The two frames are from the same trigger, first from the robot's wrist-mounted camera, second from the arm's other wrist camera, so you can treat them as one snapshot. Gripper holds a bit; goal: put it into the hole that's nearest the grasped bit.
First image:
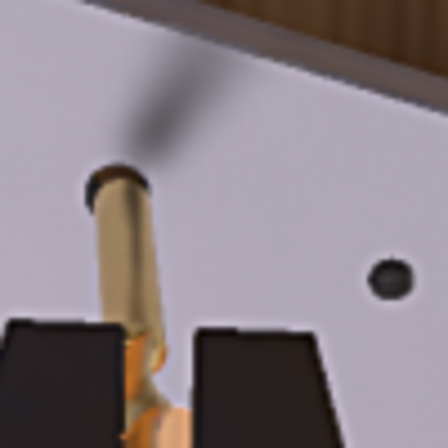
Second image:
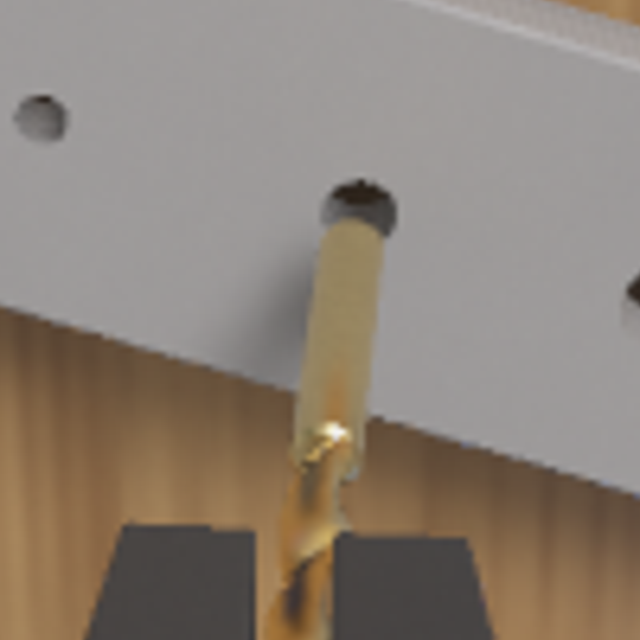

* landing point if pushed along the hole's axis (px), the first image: (123, 186)

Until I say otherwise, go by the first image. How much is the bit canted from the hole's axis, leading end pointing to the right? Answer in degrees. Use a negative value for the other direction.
-3.4

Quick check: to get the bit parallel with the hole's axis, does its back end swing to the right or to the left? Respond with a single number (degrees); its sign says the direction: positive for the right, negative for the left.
-3.4
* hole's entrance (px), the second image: (359, 215)
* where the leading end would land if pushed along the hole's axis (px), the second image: (351, 224)
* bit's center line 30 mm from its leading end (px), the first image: (139, 403)
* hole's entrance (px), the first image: (117, 194)

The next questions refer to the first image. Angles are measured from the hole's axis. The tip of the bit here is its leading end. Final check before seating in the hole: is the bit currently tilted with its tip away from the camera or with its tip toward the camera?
It is tilted with its tip 2.1° away from the camera.

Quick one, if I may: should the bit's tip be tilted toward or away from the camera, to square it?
Toward
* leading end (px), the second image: (352, 246)
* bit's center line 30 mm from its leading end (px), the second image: (316, 530)
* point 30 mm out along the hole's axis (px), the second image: (361, 475)
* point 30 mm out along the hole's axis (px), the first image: (101, 402)
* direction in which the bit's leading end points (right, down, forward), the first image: [0.03, -0.28, 0.96]
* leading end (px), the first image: (122, 204)

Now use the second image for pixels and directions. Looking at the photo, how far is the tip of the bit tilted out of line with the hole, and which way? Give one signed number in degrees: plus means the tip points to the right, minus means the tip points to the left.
3.6°
